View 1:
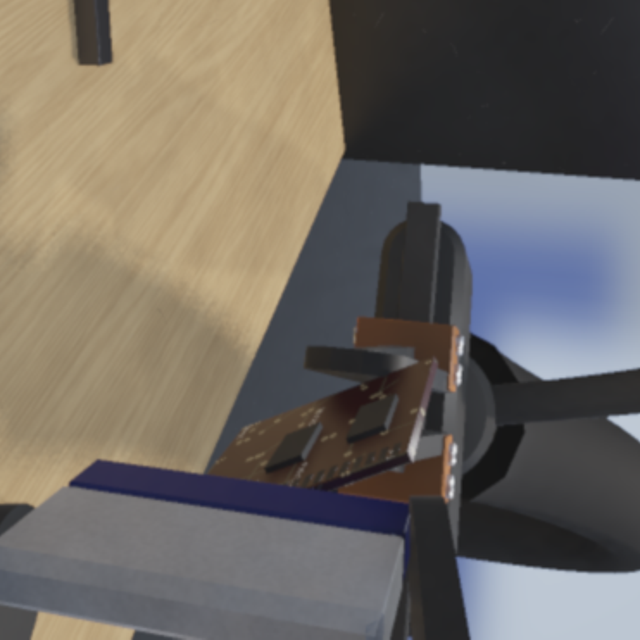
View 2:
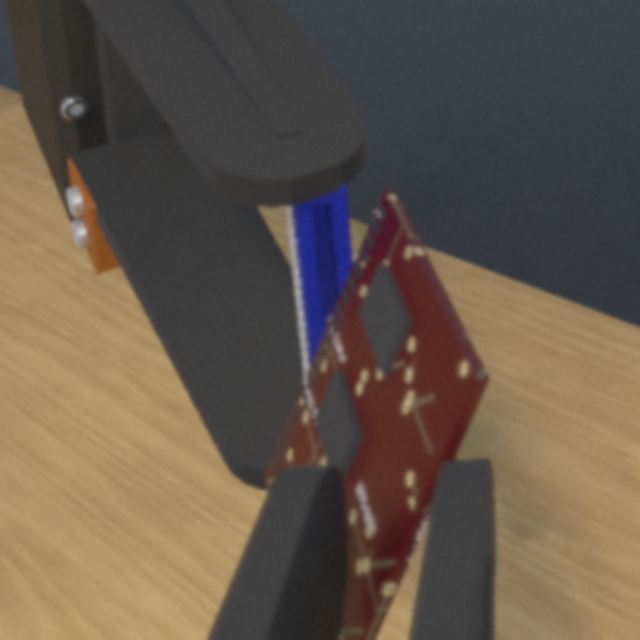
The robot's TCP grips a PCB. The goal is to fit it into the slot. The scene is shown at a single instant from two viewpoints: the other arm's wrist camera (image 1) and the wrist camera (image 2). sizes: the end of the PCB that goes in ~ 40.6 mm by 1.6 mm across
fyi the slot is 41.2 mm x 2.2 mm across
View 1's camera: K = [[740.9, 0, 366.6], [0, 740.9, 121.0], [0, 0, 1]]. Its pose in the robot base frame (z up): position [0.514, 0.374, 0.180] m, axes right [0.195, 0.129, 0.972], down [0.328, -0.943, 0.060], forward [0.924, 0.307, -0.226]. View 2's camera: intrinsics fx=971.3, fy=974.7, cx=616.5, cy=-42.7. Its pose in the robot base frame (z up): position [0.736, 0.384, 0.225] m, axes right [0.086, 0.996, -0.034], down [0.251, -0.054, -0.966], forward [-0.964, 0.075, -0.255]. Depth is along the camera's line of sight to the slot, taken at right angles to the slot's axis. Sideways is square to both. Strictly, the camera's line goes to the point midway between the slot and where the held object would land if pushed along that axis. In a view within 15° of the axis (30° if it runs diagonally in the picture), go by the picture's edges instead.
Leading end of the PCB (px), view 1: (277, 504)
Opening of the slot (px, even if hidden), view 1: (247, 502)
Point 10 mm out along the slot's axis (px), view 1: (270, 469)
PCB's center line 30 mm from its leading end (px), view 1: (328, 414)
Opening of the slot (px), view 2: (335, 345)
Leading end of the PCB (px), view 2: (329, 331)
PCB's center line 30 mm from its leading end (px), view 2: (382, 506)
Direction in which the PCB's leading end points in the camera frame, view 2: [-0.43, -0.26, 0.86]
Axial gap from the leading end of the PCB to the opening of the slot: 2.0 mm
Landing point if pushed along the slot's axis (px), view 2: (327, 322)
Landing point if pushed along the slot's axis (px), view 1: (272, 511)
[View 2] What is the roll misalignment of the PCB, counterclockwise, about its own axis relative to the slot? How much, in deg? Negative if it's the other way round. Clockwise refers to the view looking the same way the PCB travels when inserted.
-26
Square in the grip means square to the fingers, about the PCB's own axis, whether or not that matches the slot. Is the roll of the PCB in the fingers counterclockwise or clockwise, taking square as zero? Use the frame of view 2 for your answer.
Clockwise
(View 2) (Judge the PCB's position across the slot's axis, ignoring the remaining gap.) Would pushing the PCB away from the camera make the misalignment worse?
No
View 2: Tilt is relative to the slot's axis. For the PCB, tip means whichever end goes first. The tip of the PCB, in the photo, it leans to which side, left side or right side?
left
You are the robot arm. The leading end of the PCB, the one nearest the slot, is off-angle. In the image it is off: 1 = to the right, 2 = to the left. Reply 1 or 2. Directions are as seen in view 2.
2
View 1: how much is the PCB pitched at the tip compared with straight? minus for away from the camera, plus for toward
-2°
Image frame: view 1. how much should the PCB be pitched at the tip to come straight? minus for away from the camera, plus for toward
+2°
